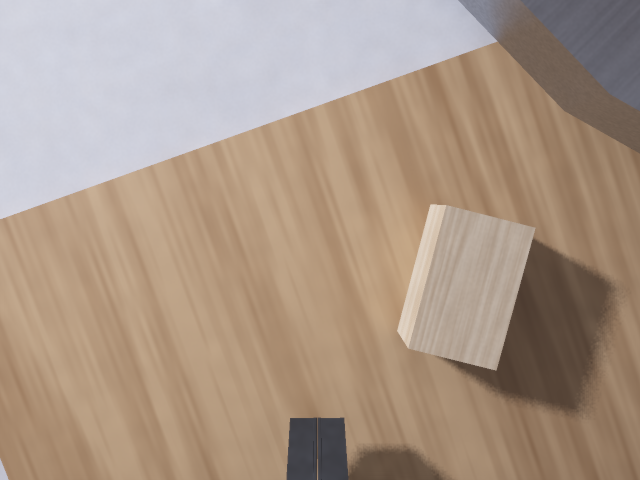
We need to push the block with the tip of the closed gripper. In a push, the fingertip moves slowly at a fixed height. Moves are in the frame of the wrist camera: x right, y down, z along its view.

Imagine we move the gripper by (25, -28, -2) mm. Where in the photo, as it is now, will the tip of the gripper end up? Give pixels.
(426, 326)

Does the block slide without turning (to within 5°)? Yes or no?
Yes

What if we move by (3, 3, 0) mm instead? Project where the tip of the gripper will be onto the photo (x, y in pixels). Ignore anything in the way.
(328, 454)
